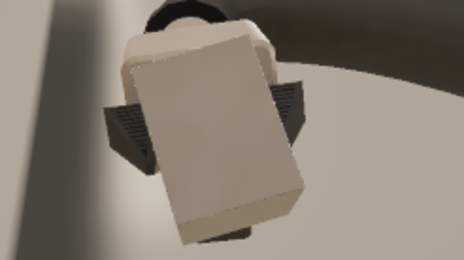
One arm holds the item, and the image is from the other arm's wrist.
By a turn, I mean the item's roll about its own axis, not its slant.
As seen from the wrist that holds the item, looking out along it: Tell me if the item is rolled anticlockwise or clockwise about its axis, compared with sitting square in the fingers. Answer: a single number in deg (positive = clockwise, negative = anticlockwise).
9.3
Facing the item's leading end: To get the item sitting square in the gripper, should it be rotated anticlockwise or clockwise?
clockwise
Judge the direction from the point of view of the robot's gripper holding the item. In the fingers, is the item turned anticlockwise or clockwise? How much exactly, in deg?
9.3° clockwise
